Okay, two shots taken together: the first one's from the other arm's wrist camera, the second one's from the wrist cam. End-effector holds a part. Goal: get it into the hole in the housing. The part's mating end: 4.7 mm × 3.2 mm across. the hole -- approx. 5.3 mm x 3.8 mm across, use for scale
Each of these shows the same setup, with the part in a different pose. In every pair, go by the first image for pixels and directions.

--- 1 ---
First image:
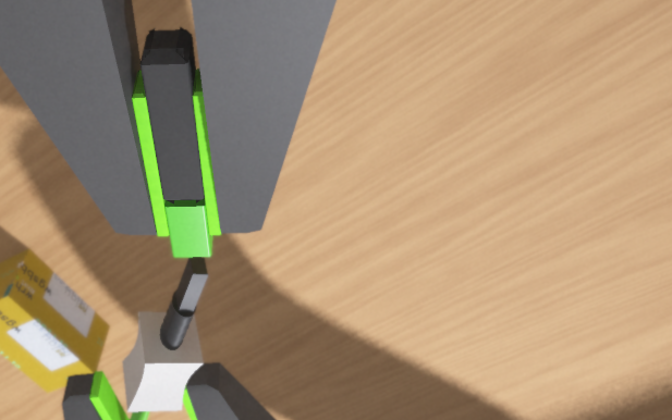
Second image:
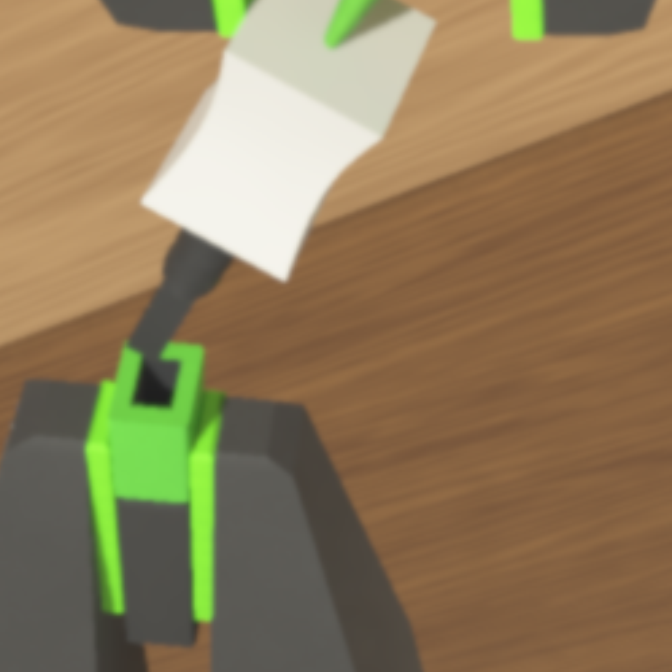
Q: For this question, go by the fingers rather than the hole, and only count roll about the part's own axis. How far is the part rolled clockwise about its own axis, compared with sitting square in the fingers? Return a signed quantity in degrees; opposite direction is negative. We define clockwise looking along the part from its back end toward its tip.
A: +14
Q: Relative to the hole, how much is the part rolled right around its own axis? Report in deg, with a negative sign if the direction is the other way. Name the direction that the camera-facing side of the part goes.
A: +13
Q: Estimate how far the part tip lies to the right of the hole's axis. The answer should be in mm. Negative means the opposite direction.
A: +0.3
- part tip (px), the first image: (198, 265)
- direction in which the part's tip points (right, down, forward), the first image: [0.29, -0.70, -0.66]
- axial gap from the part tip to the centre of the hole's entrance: 7.2 mm

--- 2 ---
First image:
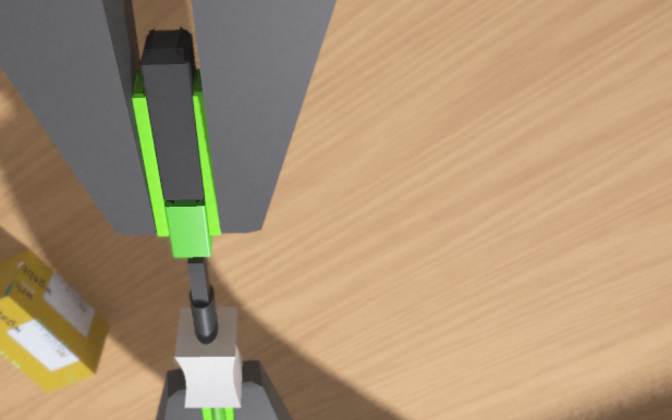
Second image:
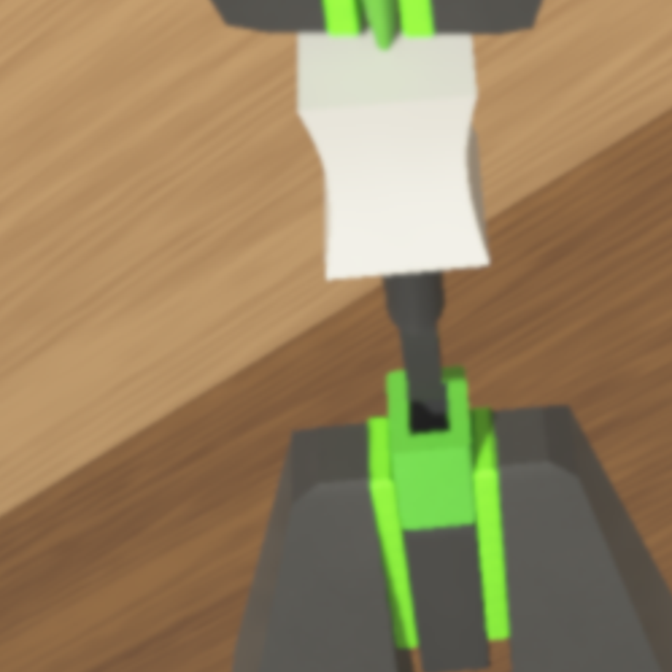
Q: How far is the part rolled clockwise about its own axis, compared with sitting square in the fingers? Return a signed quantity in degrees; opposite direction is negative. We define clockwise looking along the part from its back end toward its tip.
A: -7
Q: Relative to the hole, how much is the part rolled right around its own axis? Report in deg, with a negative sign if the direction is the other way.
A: 0
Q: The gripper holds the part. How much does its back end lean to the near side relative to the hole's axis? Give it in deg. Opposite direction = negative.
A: 0
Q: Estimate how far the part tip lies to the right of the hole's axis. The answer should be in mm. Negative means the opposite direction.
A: 0.0
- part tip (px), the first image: (196, 254)
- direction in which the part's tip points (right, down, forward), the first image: [-0.05, -0.73, -0.69]
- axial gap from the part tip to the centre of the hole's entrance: 4.4 mm

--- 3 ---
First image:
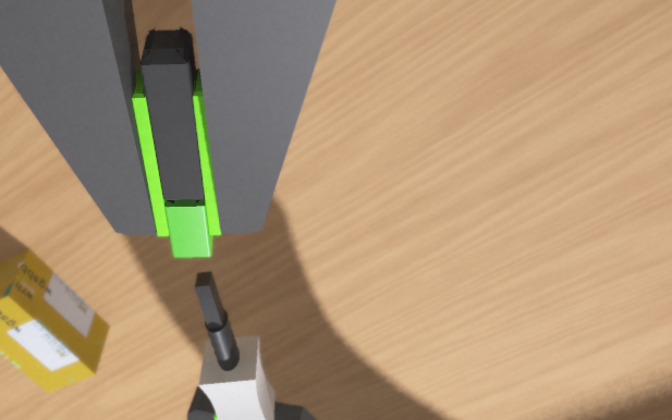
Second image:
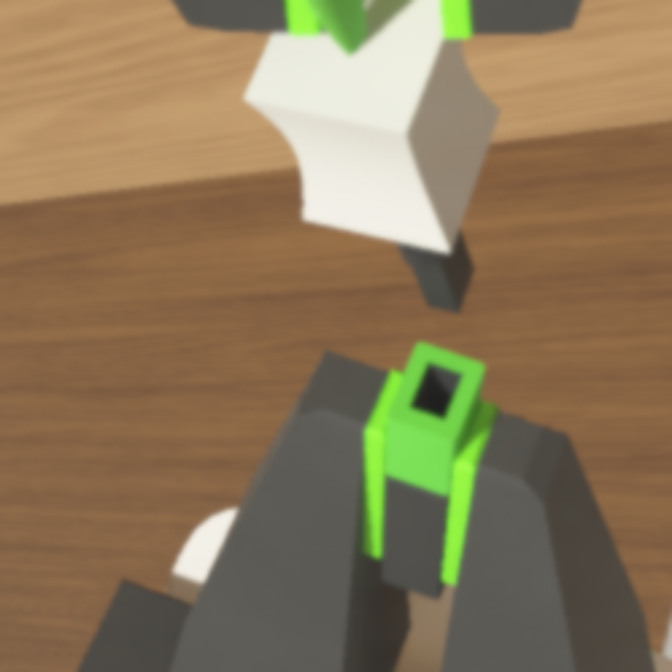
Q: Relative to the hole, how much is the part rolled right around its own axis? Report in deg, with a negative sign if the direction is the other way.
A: -1
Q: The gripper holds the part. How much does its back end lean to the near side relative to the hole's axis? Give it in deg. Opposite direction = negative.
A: +9
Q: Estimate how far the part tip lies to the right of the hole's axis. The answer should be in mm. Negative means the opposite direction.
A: +0.8
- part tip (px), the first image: (202, 278)
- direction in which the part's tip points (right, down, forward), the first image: [-0.21, -0.80, -0.56]
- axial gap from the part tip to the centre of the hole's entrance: 14.9 mm

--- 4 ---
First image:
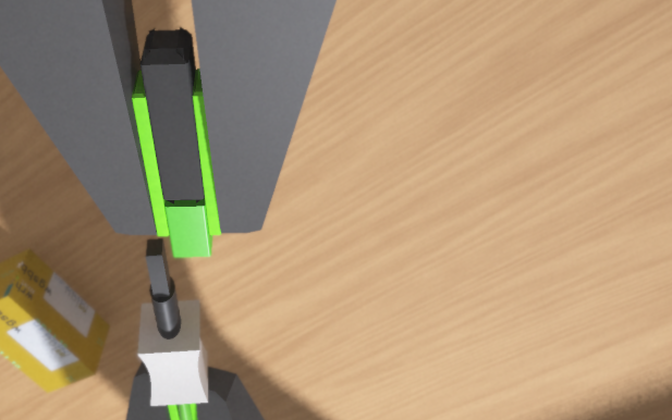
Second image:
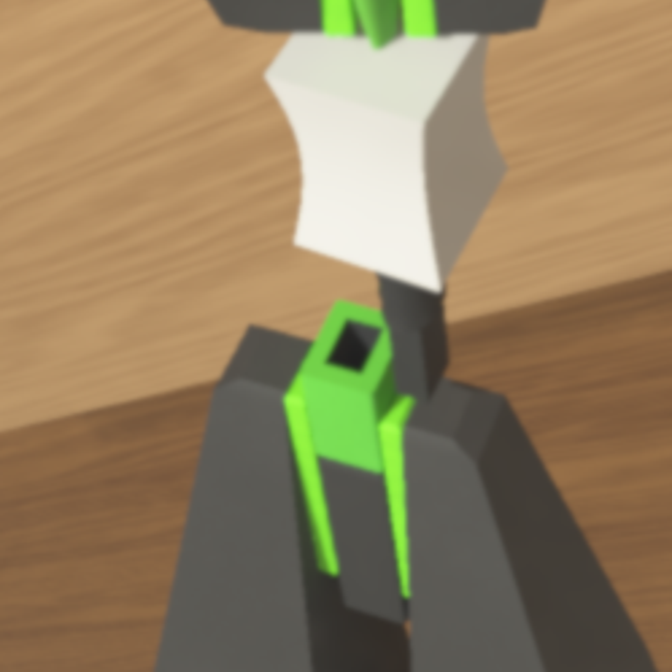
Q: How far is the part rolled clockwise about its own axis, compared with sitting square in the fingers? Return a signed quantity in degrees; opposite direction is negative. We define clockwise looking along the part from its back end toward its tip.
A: +21
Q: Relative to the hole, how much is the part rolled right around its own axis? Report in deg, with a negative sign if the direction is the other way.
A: +4
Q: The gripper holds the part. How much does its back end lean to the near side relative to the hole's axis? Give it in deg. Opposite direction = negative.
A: 0
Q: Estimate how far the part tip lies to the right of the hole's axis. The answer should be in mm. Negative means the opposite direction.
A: -7.6
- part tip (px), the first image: (154, 247)
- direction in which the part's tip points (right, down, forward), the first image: [-0.05, -0.73, -0.69]
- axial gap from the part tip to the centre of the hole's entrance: 0.1 mm

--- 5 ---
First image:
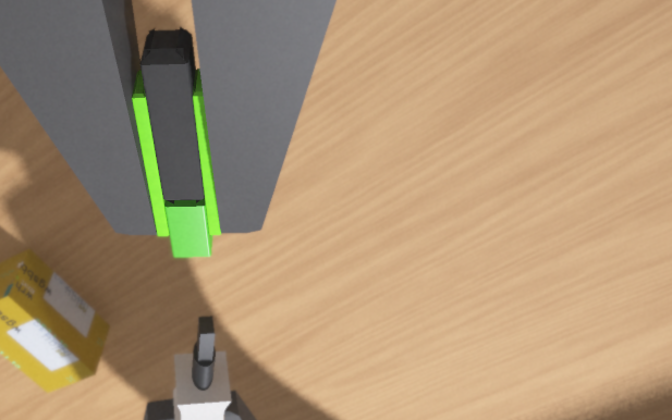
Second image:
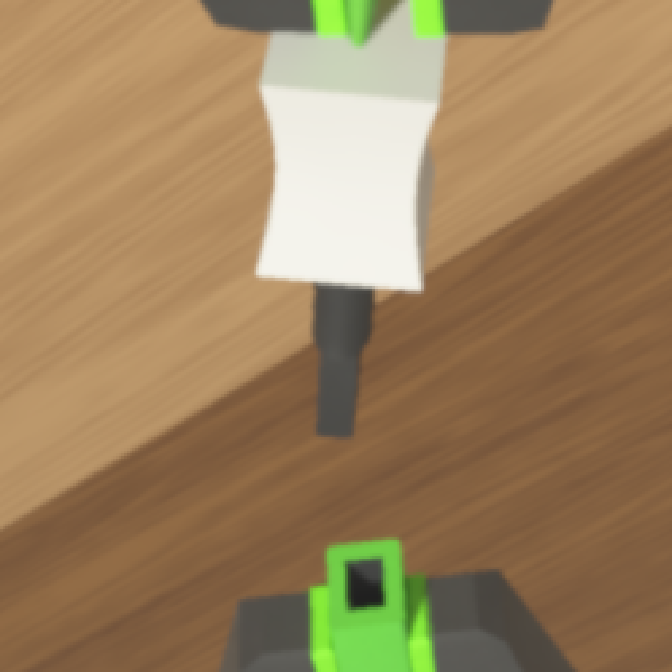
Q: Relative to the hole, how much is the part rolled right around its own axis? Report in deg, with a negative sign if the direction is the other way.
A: +8
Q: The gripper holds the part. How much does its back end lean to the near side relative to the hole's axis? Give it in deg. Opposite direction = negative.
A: -8
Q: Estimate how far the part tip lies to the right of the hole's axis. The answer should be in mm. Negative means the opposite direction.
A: +0.2
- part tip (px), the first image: (206, 324)
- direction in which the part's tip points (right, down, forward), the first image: [0.09, -0.64, -0.76]
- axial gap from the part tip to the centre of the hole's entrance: 28.0 mm
